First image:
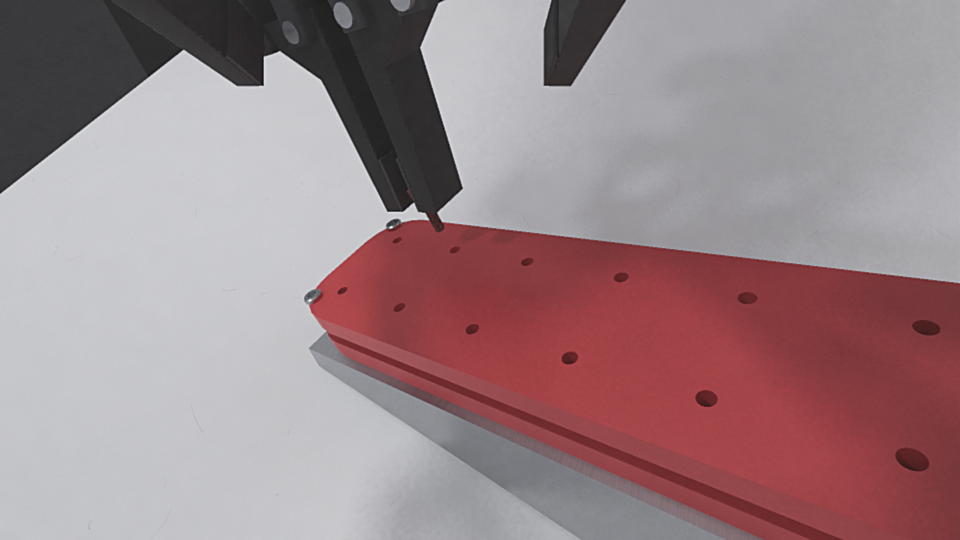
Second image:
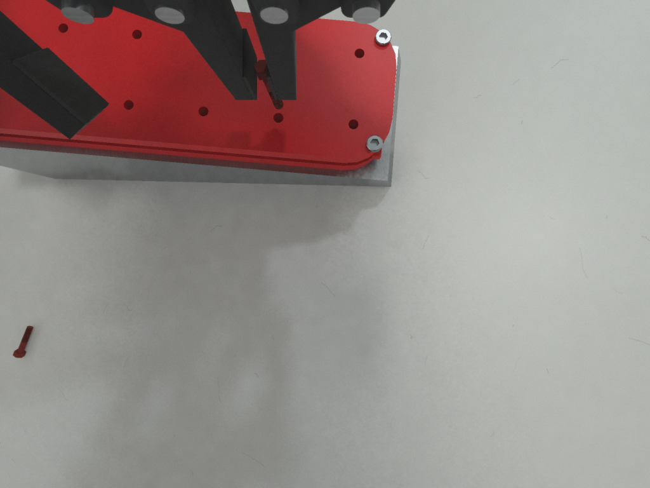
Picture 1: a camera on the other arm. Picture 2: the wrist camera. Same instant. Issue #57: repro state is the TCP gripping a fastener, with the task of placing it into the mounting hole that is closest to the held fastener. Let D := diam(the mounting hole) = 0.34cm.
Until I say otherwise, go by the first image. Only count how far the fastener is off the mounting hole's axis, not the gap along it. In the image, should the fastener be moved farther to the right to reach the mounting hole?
Yes
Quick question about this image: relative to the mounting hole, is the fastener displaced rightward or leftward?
It's displaced leftward.
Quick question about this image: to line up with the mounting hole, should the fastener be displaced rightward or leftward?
It should be displaced rightward.
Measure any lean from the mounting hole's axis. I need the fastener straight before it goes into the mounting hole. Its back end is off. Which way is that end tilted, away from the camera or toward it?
Toward the camera.
